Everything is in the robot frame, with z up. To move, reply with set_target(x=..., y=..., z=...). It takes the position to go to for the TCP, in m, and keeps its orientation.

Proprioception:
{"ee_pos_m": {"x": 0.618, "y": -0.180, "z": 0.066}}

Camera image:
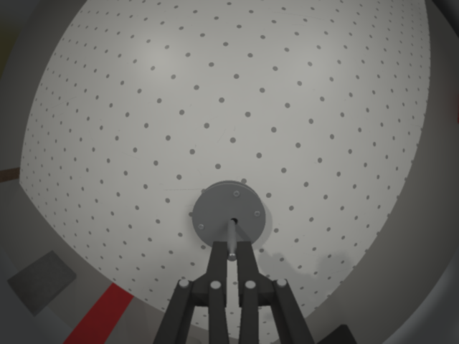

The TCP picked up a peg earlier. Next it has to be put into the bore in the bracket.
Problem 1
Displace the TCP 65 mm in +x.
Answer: set_target(x=0.683, y=-0.180, z=0.066)
